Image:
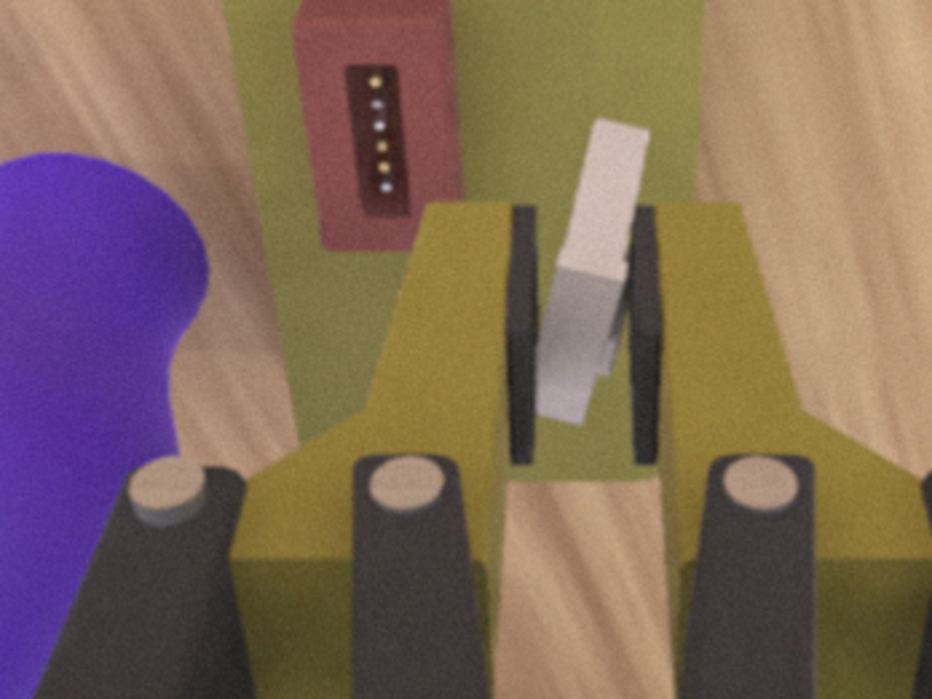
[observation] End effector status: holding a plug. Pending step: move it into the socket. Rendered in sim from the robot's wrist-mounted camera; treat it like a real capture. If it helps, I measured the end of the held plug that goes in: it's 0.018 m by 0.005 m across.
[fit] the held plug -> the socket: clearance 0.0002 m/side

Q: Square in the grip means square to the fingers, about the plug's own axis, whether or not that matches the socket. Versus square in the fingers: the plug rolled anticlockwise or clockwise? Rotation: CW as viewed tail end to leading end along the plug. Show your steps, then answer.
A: Across its leading end, its midline runs from (579, 186) to (630, 198)
Square in the fingers, that would run from (578, 189) to (630, 195)
So it's rolled about 10° clockwise
So: Clockwise
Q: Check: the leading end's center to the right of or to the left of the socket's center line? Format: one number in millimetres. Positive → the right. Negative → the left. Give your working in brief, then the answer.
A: Leading end at (604, 192), socket at (379, 144)
Gap along the axis ≈ 9.3 mm
Pushed straight in, it lands at (604, 140)
Its miss has a component of 223.3 px to the right
Scale that way ≈ 9.97 px/mm
Offset = 223.3 / 9.97 = 22.4 mm
So: 22.4
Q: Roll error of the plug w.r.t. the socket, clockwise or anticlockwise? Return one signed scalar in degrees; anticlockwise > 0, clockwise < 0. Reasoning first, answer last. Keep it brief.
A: Across its leading end, its midline runs from (579, 186) to (630, 198)
Matched to the socket, that would run from (578, 189) to (630, 194)
So it's rolled about 11° clockwise
So: -11
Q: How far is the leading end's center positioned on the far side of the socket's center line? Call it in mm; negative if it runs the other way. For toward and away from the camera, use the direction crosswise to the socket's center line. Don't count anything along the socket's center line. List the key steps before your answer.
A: Leading end at (604, 192), socket at (379, 144)
Gap along the axis ≈ 9.3 mm
Pushed straight in, it lands at (604, 140)
Its miss has a component of 29.2 px nearer to the camera
Scale that way ≈ 8.4 px/mm
Offset = 29.2 / 8.4 = 3.5 mm
So: -3.5
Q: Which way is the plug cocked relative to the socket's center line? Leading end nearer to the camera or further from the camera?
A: Nearer
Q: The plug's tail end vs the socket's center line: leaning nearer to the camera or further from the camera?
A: Further
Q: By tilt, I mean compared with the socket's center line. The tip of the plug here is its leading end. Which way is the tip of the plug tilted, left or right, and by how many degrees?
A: Right, 8 degrees
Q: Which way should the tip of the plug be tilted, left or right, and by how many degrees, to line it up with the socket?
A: Left, 8 degrees
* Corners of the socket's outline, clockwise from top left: (343, 64), (397, 64), (412, 218), (361, 218)
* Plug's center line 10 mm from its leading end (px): (588, 266)
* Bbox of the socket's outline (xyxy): [343, 64, 412, 218]
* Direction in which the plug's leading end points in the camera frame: [0.16, -0.67, 0.72]
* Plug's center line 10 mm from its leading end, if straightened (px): (605, 255)
